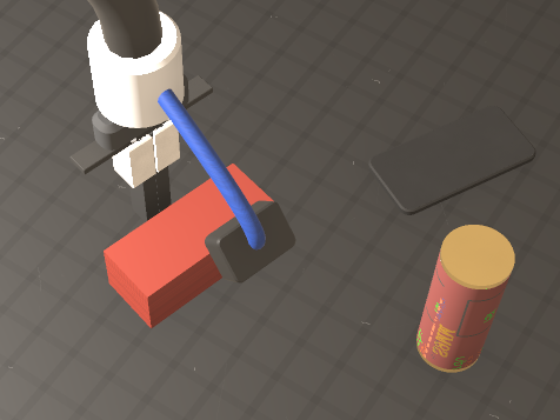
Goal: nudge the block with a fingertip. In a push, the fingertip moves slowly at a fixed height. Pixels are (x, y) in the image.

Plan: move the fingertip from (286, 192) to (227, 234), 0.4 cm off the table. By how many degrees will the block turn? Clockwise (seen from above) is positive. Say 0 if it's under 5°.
0
